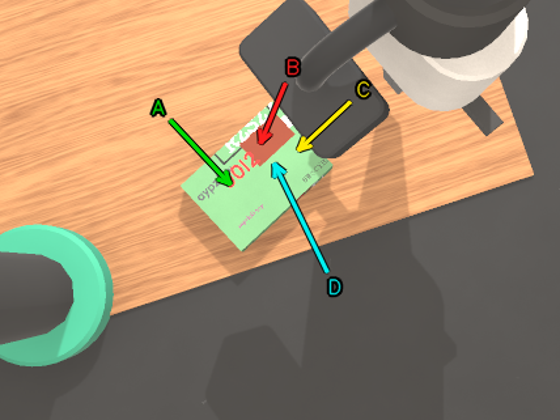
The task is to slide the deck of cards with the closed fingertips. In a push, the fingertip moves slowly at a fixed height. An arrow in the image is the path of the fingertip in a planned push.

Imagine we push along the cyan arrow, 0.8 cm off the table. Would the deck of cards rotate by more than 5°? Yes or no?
Yes
